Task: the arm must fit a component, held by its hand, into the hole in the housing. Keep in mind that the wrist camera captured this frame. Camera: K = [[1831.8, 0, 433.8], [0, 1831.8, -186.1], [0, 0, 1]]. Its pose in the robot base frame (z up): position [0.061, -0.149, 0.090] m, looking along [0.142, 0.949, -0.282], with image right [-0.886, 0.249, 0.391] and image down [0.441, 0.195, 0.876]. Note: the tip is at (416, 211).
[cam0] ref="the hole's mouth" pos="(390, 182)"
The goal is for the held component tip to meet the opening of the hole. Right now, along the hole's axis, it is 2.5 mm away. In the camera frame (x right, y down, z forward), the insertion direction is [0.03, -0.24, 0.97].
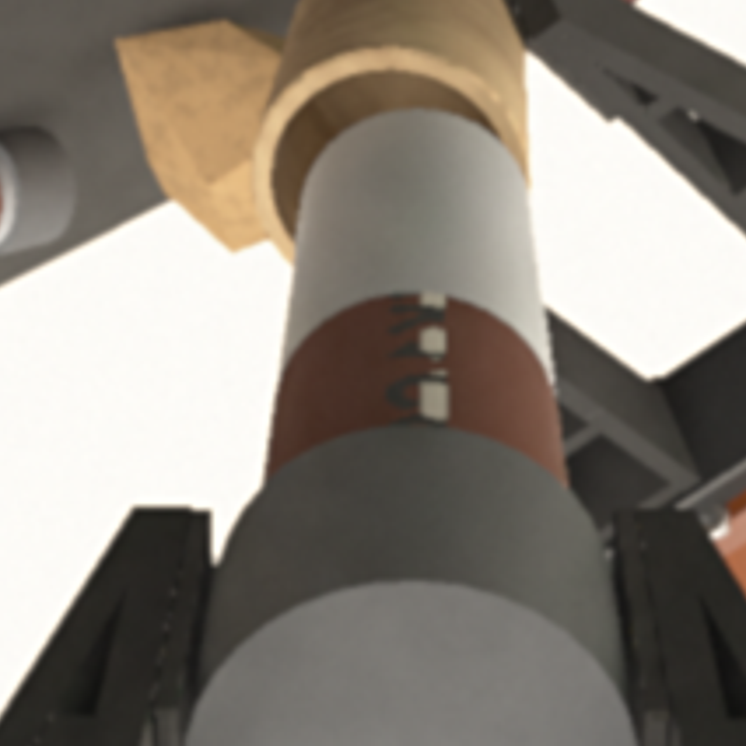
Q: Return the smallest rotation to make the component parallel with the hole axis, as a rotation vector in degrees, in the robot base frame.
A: [1, 1, 2]
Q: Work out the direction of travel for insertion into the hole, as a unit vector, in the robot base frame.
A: [0.00, 0.88, -0.47]
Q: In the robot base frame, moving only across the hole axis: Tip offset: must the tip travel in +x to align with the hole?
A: yes
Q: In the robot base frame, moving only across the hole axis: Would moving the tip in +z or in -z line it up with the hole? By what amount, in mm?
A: 2 mm -z
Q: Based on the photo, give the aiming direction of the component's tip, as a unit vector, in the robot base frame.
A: [0.03, 0.87, -0.49]
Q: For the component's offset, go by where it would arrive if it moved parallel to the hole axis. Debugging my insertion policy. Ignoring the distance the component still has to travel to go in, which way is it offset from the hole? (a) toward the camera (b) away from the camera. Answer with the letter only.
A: b
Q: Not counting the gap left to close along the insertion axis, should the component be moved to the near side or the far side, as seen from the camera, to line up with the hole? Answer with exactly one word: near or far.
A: near
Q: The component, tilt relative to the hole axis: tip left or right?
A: left
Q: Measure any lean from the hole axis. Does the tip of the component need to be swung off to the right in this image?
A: Yes.
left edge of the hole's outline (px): (270, 168)
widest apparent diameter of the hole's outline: 241 px
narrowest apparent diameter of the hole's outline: 220 px
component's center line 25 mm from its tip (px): (414, 354)
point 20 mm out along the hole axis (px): (376, 286)
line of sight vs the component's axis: 27°
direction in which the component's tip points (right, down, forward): [-0.01, -0.25, 0.97]
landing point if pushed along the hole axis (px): (417, 199)
